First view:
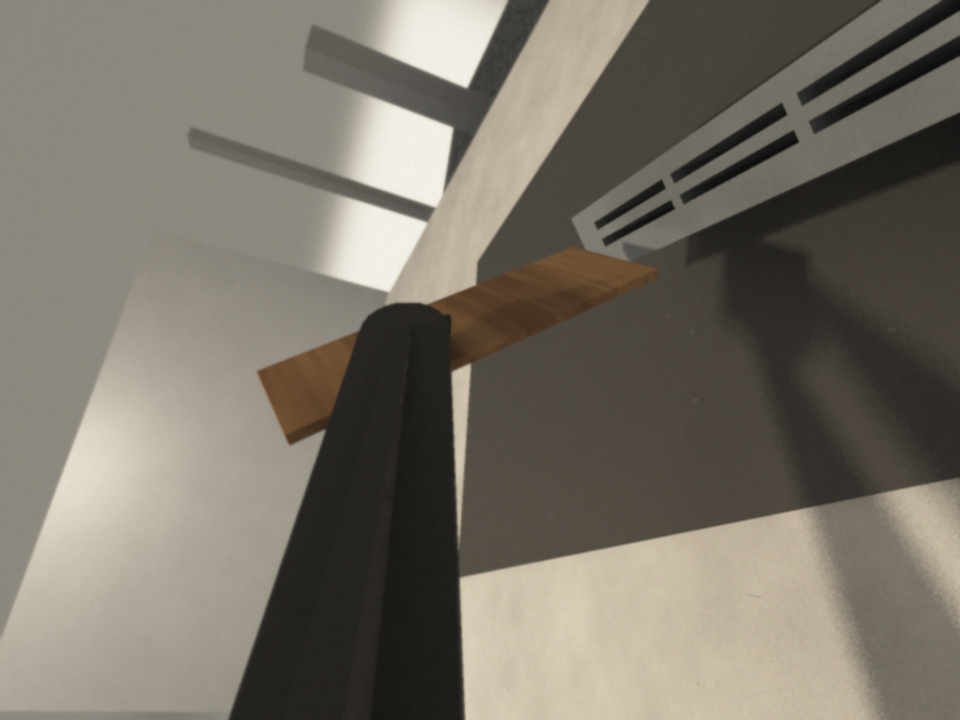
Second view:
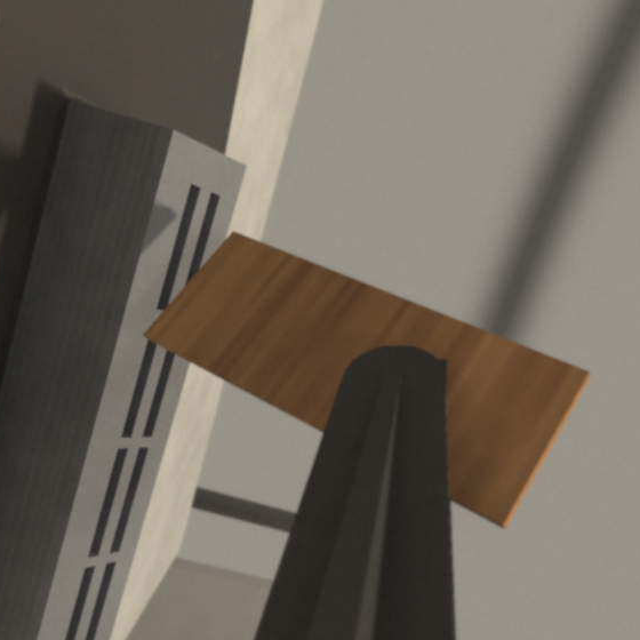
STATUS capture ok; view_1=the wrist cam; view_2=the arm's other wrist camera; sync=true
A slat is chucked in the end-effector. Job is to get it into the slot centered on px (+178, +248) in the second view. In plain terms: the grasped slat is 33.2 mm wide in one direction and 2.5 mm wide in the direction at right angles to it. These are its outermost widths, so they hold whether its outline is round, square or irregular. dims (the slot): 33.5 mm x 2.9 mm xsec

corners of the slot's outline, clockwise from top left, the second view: x=191, y=183, x=200, y=187, x=166, y=311, x=156, y=309
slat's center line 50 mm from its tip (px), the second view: x=351, y=357
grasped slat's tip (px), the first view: x=612, y=260
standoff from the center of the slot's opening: 17.3 mm

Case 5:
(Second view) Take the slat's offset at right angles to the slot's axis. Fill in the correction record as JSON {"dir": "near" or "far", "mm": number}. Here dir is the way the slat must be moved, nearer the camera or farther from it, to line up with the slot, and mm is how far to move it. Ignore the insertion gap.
{"dir": "far", "mm": 5.8}
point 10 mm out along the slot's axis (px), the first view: x=610, y=237
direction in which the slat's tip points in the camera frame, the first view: [0.85, -0.39, 0.37]

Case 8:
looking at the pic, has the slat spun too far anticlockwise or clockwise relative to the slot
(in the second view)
clockwise

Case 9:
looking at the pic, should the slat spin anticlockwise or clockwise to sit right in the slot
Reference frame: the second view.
anticlockwise

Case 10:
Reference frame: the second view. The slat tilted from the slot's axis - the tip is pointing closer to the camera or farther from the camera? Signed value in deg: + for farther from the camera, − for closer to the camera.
-2.8

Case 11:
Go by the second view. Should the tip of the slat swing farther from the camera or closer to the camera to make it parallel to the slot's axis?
farther
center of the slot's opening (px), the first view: x=634, y=225

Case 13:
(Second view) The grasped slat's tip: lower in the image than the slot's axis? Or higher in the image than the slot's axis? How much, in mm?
lower, 6.7 mm
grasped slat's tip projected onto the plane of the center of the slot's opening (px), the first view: x=656, y=239
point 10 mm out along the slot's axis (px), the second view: x=202, y=259
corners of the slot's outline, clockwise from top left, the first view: x=601, y=239, x=671, y=199, x=675, y=209, x=605, y=246
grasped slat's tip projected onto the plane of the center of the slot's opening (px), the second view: x=148, y=264
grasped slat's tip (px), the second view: x=192, y=284
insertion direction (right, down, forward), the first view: [0.83, -0.43, 0.35]

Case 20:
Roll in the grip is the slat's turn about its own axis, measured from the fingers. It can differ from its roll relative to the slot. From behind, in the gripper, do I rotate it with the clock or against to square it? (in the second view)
with
